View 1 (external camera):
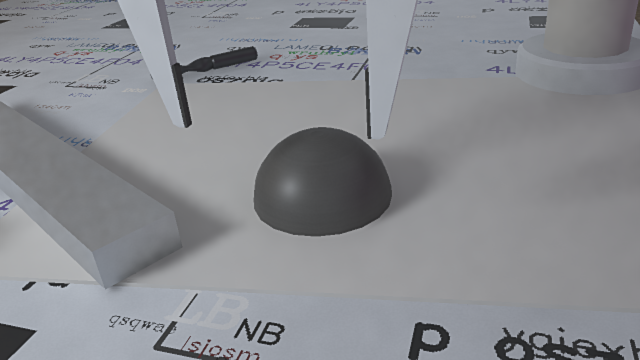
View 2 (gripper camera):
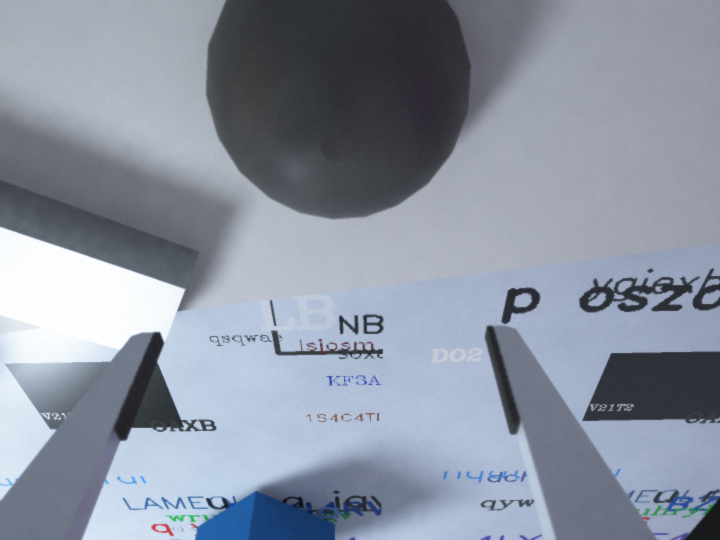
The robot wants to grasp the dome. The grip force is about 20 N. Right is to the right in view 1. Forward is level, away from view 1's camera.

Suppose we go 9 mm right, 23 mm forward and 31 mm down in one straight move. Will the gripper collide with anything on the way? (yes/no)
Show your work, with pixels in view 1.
Path of the gripper's tip: (274, 131) to (305, 170)
Height above the table: 53 mm to 22 mm
Nothing is in the way.
Answer: no
